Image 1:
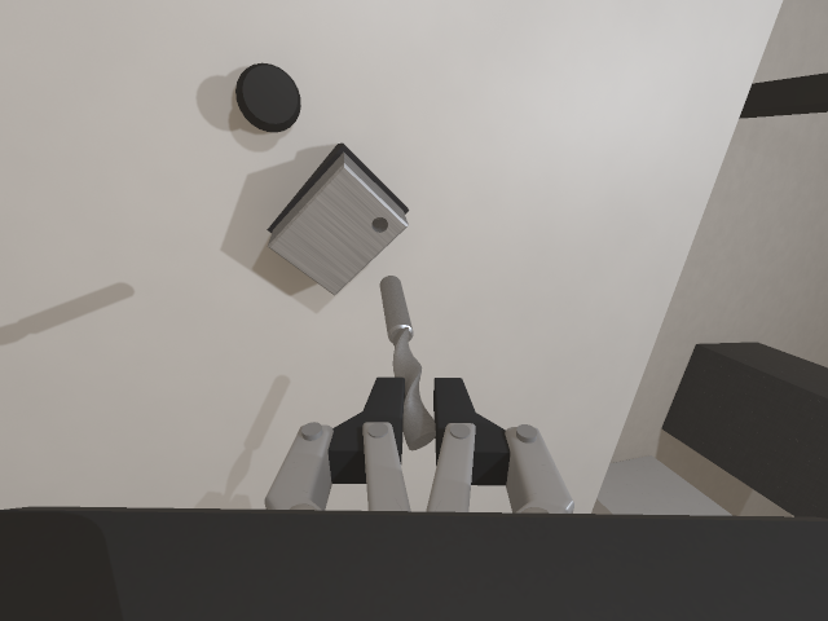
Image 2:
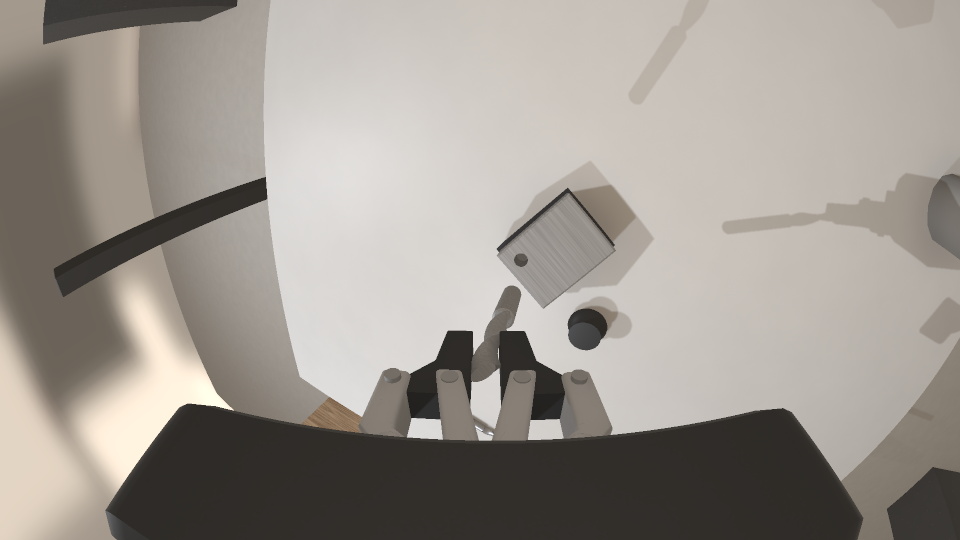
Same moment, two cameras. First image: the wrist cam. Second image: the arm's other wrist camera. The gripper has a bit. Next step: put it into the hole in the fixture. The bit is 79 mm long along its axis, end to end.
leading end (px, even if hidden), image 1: (390, 283)
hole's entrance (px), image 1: (379, 224)
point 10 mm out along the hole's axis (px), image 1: (381, 231)
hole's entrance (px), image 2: (520, 260)
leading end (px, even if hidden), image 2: (512, 293)
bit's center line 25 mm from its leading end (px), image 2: (506, 310)
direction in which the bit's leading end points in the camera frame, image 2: [0.19, -0.22, 0.96]
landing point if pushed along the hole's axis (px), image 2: (522, 263)
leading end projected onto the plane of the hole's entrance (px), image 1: (377, 221)

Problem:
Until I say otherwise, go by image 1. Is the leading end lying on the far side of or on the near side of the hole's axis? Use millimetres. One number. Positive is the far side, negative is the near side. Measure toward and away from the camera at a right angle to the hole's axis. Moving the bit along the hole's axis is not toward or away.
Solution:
-2.5

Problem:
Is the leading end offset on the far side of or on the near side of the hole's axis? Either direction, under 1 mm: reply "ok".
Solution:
near side
